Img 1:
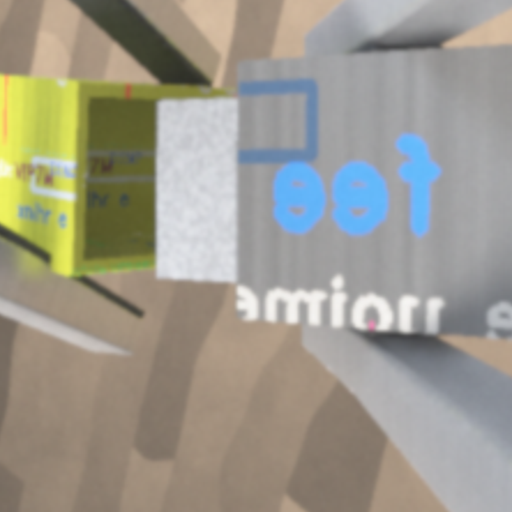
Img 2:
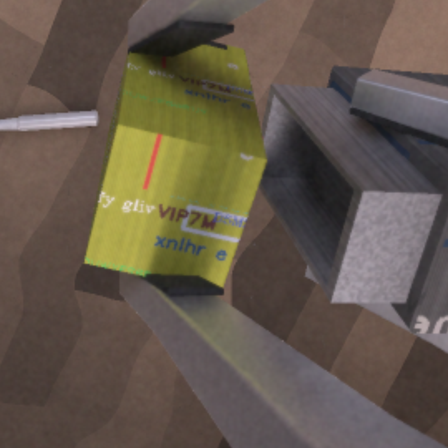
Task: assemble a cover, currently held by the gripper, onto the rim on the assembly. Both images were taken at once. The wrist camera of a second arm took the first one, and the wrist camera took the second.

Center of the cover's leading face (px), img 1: [219, 176]
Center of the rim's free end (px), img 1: [264, 190]
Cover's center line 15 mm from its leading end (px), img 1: [159, 167]
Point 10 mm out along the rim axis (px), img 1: [210, 189]
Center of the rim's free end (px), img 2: [298, 182]
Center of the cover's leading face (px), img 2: [234, 158]
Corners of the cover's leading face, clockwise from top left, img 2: [245, 49], [268, 159], [221, 292], [211, 157]
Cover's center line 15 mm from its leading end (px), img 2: [161, 141]
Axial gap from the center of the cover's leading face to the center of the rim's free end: 12.1 mm
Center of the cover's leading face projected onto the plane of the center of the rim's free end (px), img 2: [291, 160]
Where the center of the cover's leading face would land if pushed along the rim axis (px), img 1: [284, 176]
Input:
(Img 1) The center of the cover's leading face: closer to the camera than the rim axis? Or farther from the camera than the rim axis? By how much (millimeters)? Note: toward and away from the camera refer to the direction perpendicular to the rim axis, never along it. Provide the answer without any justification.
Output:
5.3 mm farther
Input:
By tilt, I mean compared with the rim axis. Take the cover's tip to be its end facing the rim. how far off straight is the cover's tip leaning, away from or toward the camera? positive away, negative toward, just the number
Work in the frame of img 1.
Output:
-12°
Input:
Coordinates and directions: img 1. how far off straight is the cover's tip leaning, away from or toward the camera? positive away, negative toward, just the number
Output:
-12°
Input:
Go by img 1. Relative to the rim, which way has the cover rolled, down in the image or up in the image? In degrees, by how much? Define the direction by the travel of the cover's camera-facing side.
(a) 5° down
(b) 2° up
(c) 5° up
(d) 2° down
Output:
d
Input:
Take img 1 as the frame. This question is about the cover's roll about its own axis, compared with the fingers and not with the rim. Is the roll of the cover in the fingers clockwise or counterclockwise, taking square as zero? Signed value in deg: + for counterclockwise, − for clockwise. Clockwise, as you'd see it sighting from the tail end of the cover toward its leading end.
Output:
-27
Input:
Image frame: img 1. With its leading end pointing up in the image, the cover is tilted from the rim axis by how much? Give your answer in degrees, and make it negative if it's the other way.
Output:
-6
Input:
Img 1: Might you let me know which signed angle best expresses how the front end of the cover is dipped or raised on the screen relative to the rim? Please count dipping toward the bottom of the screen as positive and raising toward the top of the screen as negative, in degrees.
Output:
+6°
